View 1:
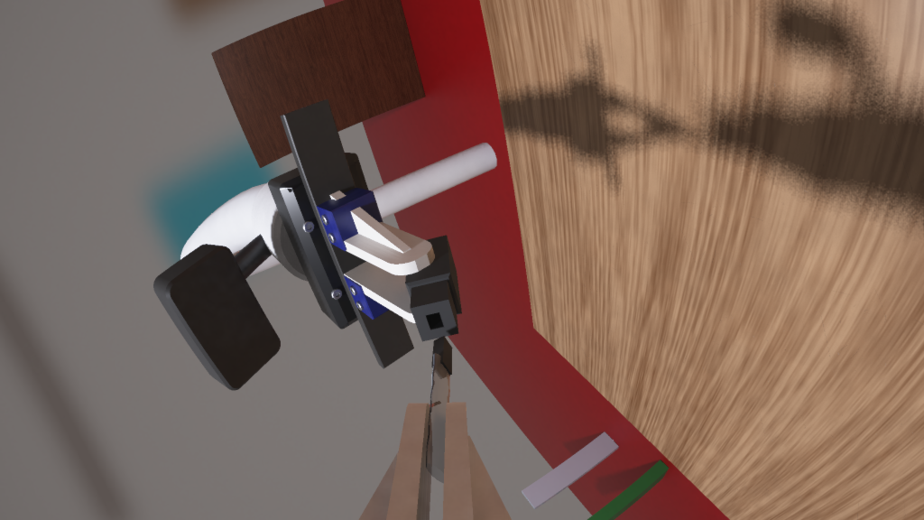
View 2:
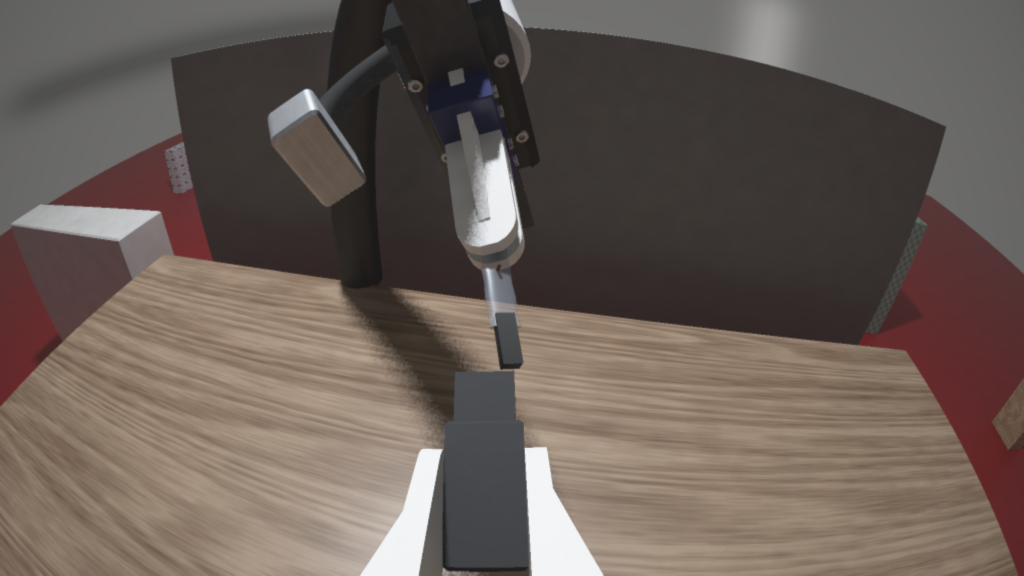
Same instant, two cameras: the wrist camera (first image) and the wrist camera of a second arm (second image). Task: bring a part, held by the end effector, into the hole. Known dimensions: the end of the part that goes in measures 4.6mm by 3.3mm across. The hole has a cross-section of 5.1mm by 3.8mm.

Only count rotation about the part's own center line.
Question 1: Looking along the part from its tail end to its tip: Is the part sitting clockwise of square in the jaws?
no
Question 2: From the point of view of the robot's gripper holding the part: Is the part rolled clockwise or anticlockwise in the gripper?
anticlockwise
